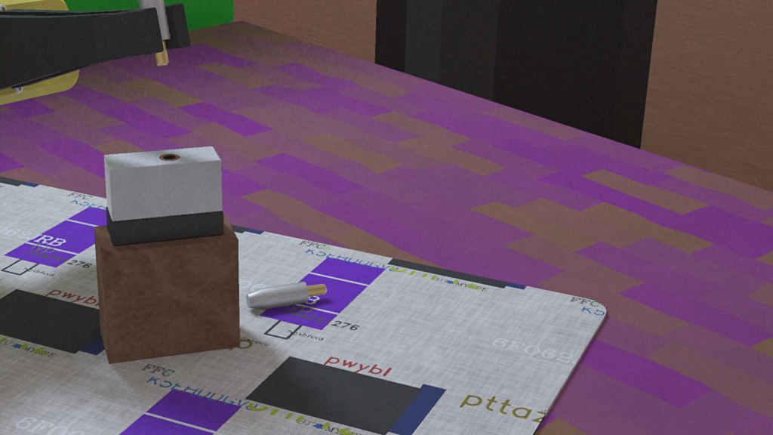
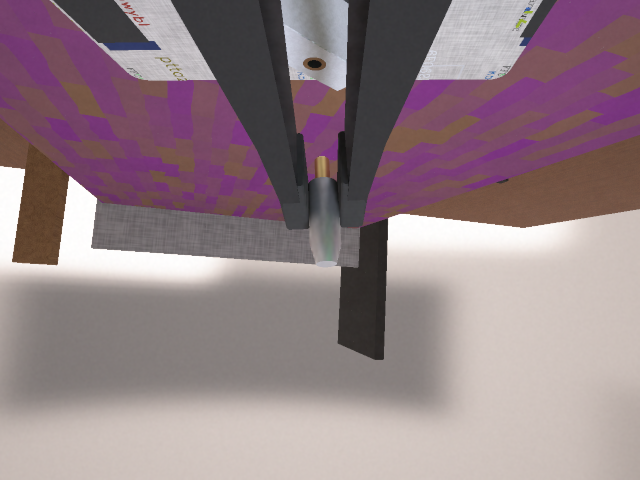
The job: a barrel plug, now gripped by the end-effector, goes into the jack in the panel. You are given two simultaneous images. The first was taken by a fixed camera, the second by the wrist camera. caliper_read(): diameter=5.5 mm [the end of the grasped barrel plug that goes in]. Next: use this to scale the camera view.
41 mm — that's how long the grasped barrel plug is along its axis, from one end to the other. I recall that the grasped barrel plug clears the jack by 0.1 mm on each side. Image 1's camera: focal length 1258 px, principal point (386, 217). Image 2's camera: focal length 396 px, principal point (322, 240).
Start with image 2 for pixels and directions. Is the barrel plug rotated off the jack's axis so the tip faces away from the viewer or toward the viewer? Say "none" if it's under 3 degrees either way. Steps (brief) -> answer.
If it were straight, the barrel plug would be seen about 71° from end-on
It's seen about 57° from end-on
Its back end leans 71 - 57 = 14° toward the viewer, so its tip points away from the viewer
Answer: Away
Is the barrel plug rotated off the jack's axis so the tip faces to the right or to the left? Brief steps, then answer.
Tip at (321, 158)
30 mm back along its center line: (325, 233)
If it were straight, that would be at (317, 238)
The difference has a component of 6.8 px to the right
At about 2.83 px/mm, that's 6.8 / 2.83 = 2.4 mm
Its back end leans asin(2.4 / 30) = 5° that way, so its tip points to the left
Answer: Left
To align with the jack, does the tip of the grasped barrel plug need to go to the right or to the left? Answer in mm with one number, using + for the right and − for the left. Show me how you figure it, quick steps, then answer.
Tip at (321, 158), jack at (314, 64)
Gap along the axis ≈ 40.6 mm
Pushed straight in, it lands at (327, 56)
Its miss has a component of 12.3 px to the right
Scale that way ≈ 2.56 px/mm
Offset = 12.3 / 2.56 = 4.8 mm
Answer: -4.8
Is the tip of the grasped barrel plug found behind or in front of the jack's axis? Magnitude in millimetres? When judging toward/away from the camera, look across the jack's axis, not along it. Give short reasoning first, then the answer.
Image 2: tip at (321, 158), jack at (314, 64)
Image 1: tip at (163, 65), jack at (169, 157)
Let g be the gap along the axis, d the offset away from image 2's camera, and s the offset to the right in image 2
s ≈ 4.8 mm
In image 2 it looks 31.8 mm out along the axis: 0.86 g + 0.51 d - 0.01 s = 31.8
In image 1 it looks 40.7 mm out along the axis: 0.94 g - 0.22 d + 0.26 s = 40.7
Solving: g = 40.6 mm, d = -6.0 mm
Answer: In front, 6.0 mm
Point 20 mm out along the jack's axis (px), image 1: (167, 114)
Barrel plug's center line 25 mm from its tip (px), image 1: (152, 8)
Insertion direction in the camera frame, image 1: [-0.03, 0.92, 0.39]
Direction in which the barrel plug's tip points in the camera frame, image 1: [0.15, 0.97, 0.19]
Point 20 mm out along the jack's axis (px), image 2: (311, 111)
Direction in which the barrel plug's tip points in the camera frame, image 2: [-0.04, -0.93, 0.37]
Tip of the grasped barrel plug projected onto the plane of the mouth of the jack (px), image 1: (166, 151)
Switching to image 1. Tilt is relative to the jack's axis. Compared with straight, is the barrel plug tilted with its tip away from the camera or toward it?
It's tilted with its tip toward the camera.
